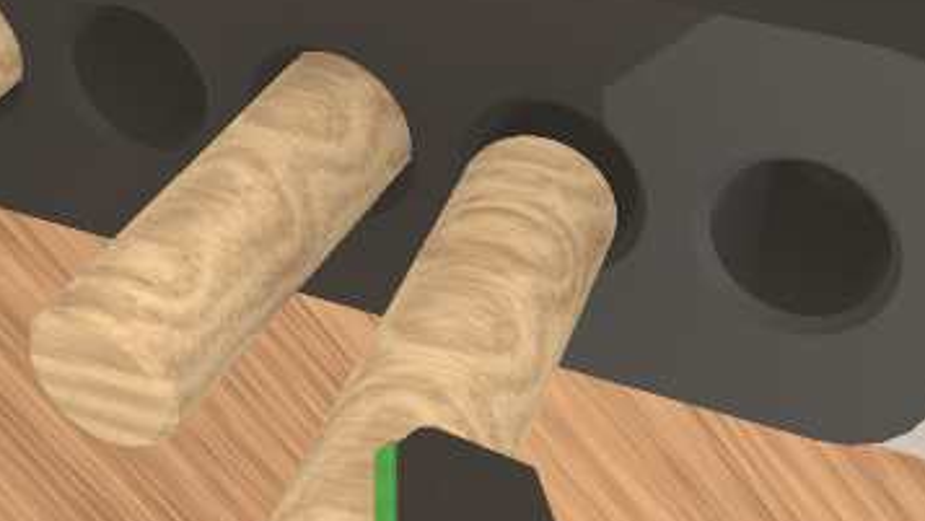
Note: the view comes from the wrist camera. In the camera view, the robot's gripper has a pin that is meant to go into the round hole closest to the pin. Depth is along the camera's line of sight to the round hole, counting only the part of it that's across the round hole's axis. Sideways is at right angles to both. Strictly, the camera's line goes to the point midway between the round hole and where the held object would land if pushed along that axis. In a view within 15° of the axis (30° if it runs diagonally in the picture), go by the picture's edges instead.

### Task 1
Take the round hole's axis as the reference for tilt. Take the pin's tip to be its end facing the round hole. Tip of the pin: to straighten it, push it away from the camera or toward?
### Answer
Toward
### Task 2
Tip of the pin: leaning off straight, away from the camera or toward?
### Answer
Away
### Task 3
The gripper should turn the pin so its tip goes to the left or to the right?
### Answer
So the tip goes to the right.
